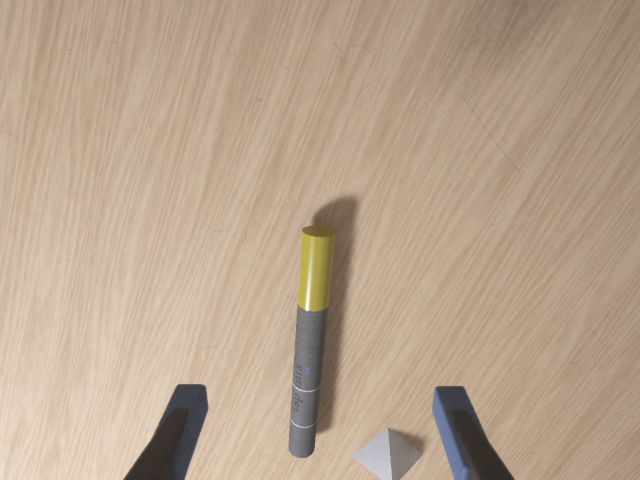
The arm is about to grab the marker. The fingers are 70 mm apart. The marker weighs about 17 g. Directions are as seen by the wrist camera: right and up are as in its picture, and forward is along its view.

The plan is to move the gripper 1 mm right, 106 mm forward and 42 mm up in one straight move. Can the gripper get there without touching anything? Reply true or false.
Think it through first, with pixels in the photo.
Path of the gripper's tip: [320, 397] to [321, 253]
Height above the table: 95 mm to -19 mm
After 96 mm, a finger hits the table at [389, 275].
Answer: false
